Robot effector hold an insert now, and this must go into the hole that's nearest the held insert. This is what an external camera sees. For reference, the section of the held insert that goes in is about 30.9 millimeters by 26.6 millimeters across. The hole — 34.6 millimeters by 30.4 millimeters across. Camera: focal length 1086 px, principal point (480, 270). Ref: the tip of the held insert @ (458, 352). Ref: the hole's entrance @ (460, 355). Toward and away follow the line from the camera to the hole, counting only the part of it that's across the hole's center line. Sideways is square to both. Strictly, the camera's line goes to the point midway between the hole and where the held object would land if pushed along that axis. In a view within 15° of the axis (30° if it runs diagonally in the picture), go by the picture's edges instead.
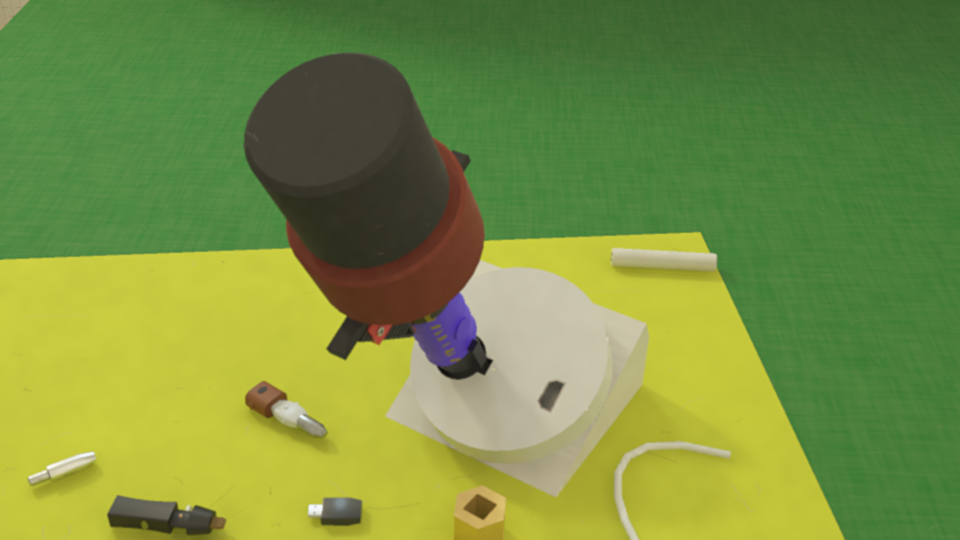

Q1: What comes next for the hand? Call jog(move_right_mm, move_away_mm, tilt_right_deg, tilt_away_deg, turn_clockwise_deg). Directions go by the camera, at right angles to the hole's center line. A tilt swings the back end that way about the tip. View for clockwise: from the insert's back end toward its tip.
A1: jog(0.0, 0.0, 0, 0, 0)
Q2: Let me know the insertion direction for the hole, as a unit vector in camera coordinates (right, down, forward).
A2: [0.23, 0.49, 0.84]
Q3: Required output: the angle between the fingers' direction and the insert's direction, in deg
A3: 0
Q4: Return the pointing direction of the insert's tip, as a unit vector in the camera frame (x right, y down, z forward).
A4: [0.23, 0.49, 0.84]
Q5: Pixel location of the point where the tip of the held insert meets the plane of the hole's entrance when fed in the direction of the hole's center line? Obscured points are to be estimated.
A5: (460, 355)
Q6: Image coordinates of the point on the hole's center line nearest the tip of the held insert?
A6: (458, 352)
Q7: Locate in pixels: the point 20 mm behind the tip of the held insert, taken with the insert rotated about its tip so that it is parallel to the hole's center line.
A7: (450, 336)
